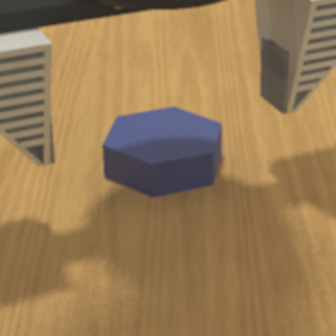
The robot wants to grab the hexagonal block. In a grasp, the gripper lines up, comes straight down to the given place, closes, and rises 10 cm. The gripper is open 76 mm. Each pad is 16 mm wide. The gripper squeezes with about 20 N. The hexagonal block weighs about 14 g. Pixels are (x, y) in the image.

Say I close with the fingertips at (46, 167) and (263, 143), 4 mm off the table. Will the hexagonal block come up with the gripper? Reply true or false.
true
